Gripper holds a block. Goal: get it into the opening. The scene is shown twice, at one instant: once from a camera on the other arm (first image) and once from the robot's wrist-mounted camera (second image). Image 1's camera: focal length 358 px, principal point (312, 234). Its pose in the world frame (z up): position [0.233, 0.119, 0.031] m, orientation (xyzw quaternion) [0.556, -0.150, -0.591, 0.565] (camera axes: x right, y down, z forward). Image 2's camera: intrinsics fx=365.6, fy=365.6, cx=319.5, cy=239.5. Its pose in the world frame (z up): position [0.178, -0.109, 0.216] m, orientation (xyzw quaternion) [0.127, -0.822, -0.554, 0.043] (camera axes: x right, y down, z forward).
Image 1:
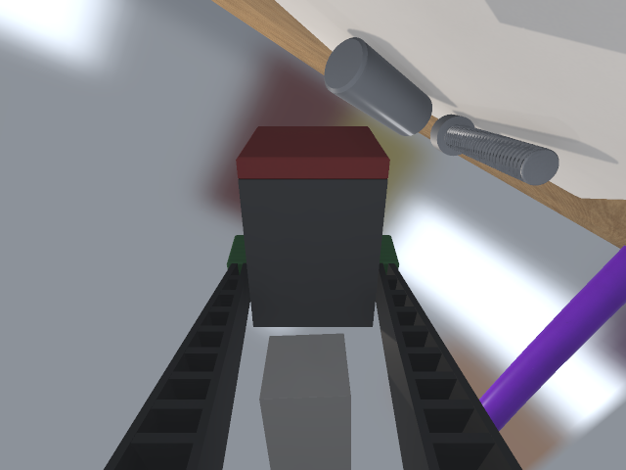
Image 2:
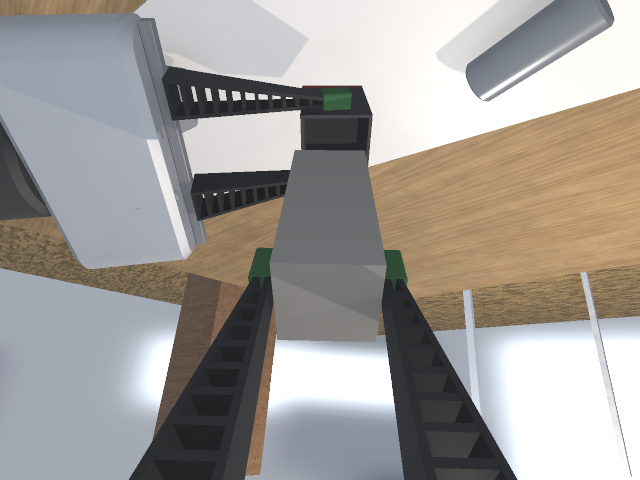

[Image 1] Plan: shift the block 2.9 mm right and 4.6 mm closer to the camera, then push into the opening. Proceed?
Not yet. That move goes the wrong way. Swing the block's tail end 3° left and 3° farther from the camera, pivoting on its tip. Shift the block 2.9 mm right and 4.6 mm farther from the camera. Then push it straight in.
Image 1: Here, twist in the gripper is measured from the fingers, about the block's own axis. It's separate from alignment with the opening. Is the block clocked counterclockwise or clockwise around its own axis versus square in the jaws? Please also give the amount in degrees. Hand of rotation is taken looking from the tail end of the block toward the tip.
0°
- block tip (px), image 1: (305, 362)
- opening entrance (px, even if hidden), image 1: (313, 290)
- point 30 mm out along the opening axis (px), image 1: (313, 350)
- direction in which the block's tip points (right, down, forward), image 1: [-0.05, -0.90, -0.43]
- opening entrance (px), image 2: (335, 149)
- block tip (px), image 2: (329, 182)
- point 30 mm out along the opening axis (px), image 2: (338, 175)
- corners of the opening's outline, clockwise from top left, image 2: (303, 118), (369, 118), (364, 176), (305, 177)
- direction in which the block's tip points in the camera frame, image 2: [0.03, -0.58, 0.81]
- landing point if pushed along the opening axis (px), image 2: (327, 154)
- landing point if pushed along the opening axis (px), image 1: (305, 298)
